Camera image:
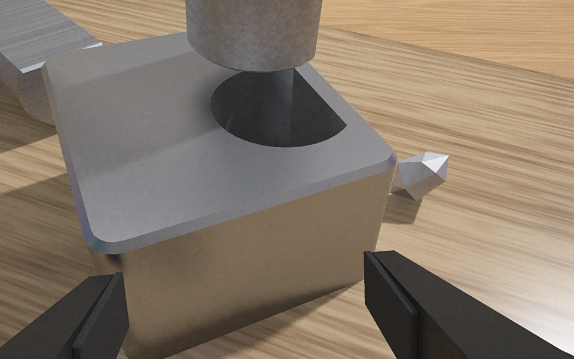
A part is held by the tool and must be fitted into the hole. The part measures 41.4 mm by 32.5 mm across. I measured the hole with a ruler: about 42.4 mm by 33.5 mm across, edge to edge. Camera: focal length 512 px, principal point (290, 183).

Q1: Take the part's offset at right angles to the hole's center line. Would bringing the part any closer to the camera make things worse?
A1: No
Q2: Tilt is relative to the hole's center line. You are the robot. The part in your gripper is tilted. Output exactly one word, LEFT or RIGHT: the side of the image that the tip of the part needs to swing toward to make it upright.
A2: RIGHT
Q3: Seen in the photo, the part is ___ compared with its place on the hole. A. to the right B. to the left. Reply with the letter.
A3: B
